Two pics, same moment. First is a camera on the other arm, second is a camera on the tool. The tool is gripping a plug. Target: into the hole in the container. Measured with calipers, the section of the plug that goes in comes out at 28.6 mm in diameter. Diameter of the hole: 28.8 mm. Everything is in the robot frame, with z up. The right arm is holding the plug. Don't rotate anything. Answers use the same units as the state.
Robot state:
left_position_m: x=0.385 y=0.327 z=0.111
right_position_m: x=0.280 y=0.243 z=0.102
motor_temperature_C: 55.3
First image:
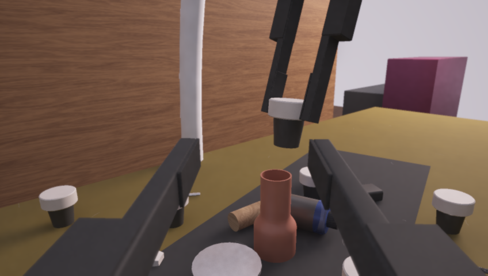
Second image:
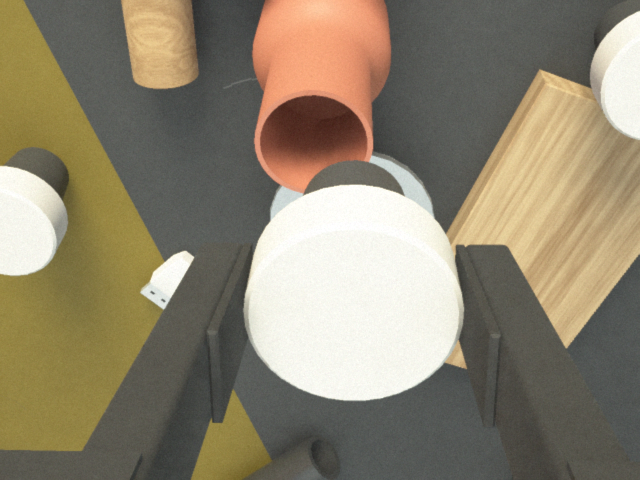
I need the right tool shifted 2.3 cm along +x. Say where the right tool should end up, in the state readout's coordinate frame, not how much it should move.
x=0.303 y=0.243 z=0.102
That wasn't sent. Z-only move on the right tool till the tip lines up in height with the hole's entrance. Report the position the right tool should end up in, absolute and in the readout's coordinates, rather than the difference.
x=0.280 y=0.243 z=0.068
